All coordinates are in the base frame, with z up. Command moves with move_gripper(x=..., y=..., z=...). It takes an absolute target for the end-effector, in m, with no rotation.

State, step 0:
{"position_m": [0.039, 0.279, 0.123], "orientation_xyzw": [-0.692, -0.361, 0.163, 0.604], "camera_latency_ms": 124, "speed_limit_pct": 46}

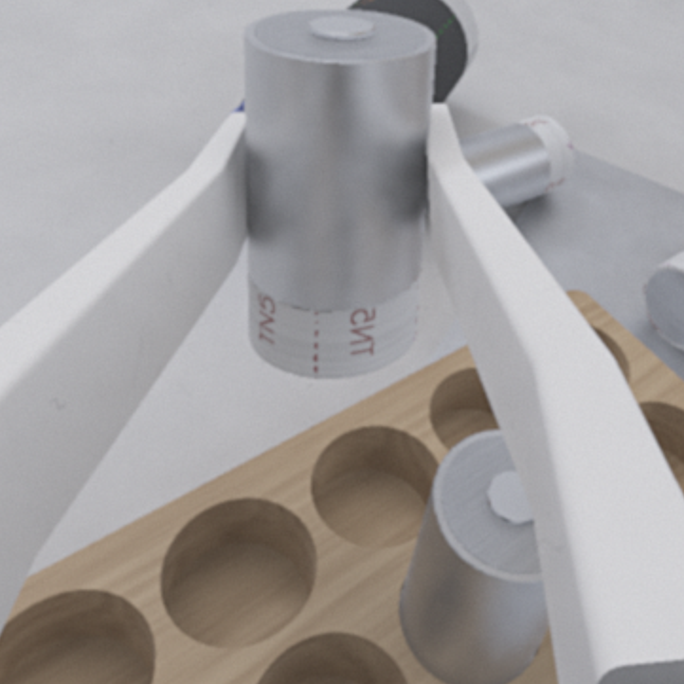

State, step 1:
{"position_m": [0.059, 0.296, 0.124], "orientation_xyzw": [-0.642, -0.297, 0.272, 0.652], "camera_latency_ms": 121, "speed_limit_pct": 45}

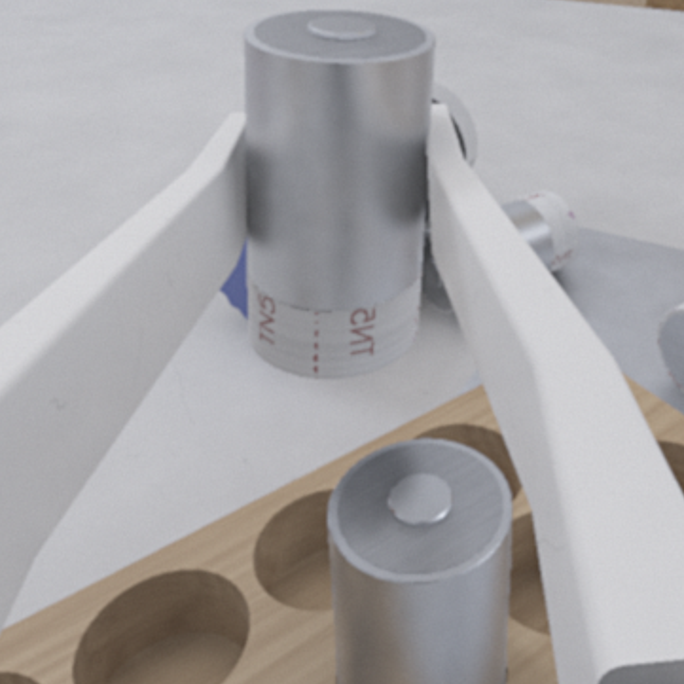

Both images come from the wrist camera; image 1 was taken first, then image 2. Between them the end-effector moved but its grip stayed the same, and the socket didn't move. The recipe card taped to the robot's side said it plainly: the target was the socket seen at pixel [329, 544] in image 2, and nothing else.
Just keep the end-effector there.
move_gripper(x=0.059, y=0.296, z=0.124)

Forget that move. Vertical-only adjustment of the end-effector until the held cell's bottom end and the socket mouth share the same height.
move_gripper(x=0.059, y=0.296, z=0.063)

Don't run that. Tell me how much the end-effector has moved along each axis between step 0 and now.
[0.020, 0.017, 0.001]
